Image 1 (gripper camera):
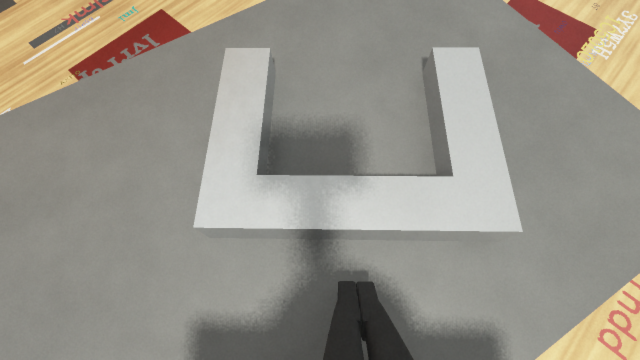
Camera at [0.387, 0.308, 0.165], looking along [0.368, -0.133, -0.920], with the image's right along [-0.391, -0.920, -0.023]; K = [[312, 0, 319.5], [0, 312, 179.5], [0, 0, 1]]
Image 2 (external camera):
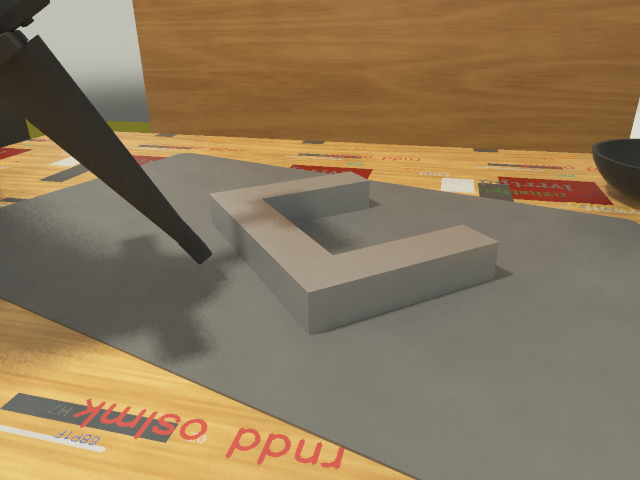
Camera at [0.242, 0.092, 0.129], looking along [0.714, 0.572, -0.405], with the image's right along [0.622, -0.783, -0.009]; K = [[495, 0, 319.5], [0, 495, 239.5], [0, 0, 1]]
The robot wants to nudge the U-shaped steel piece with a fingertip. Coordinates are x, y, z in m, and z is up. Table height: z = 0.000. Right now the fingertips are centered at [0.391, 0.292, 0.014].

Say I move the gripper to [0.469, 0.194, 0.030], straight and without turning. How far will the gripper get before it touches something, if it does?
About 0.027 m

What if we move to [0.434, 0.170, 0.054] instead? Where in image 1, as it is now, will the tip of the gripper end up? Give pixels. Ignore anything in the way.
[572, 73]

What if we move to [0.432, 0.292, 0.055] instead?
[317, 177]

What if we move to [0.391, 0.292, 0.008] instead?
[354, 290]
